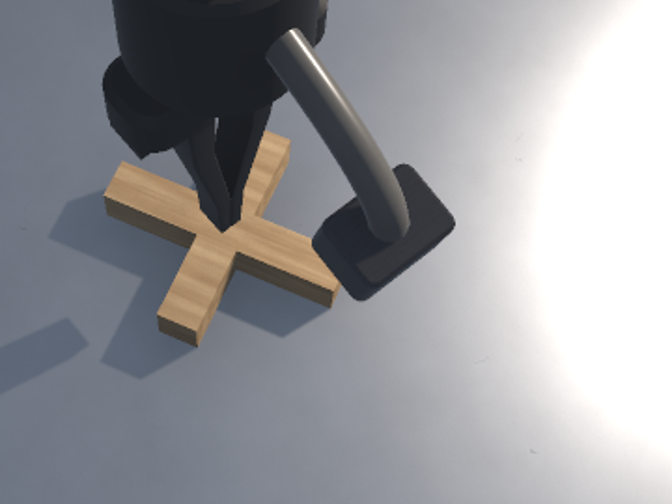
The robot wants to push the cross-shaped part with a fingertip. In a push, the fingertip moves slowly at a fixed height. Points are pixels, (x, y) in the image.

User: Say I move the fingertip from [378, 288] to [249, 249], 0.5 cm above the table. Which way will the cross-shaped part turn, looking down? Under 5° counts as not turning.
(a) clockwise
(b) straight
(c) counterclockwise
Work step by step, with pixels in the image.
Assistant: In the image, it goes mostly left.
The center of mass is at [225, 234]. Projected to the push's height, it's at [225, 239].
The push's line passes through the center of mass.
Pushing left, through the center of mass, slides it with almost no turn.
Answer: b
